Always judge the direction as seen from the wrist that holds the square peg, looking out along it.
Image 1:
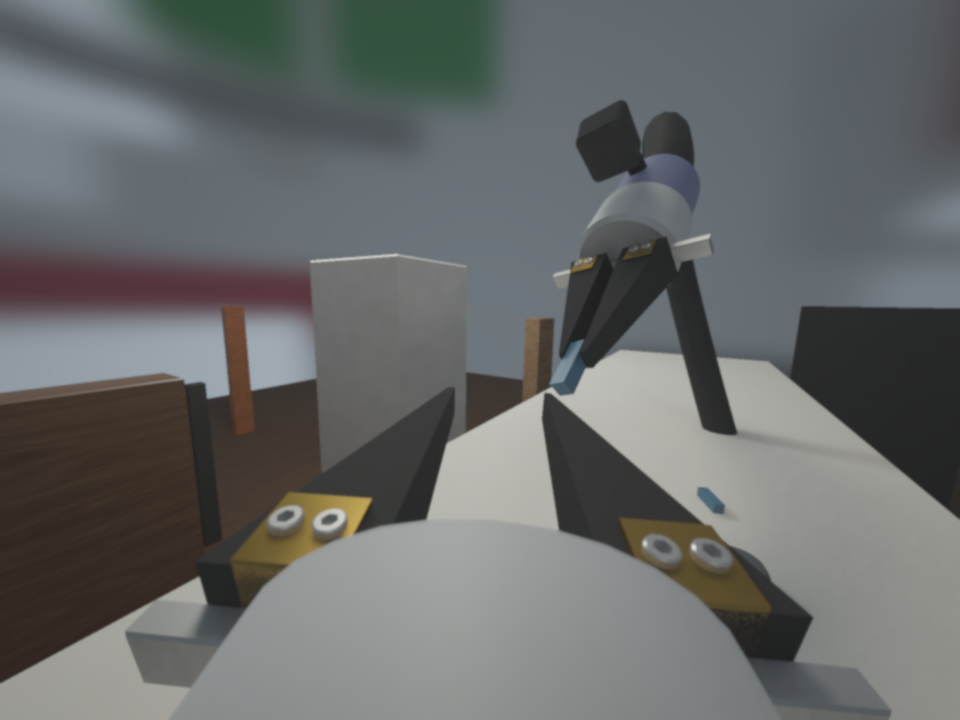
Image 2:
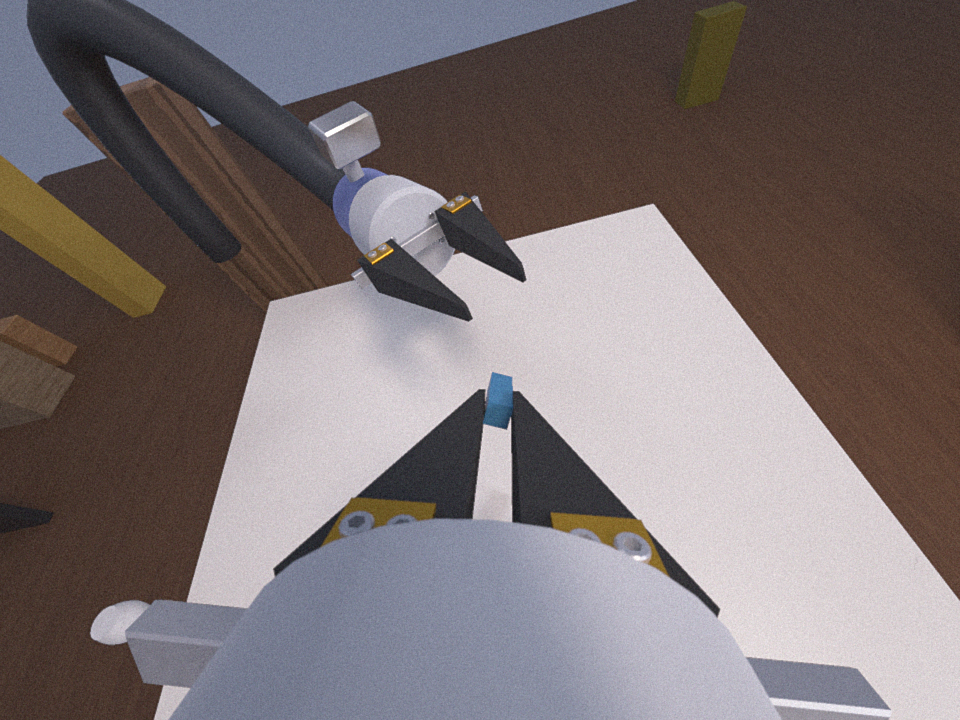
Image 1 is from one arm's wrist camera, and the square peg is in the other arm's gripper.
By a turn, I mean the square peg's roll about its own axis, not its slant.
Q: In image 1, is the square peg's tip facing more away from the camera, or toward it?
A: Toward

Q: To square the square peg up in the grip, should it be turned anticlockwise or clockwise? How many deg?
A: Anticlockwise, 11 degrees
